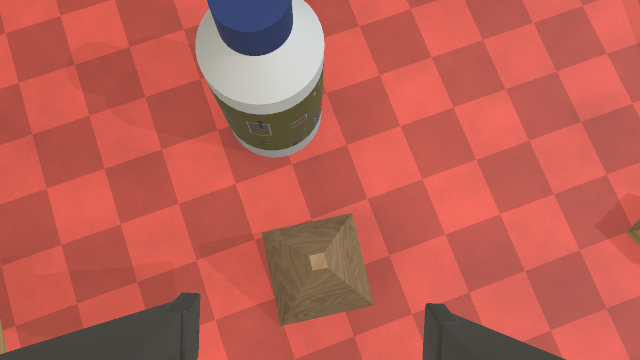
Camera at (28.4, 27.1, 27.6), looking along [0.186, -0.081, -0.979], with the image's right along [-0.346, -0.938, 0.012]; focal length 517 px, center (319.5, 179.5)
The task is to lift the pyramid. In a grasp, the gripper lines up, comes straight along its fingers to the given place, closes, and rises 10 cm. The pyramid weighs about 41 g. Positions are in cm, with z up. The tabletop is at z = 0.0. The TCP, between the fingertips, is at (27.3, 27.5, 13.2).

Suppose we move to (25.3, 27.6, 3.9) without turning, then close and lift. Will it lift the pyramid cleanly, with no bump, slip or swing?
No

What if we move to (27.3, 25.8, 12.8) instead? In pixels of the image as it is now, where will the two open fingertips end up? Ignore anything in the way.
(262, 302) and (478, 311)

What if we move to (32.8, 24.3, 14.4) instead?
(244, 88) and (465, 98)
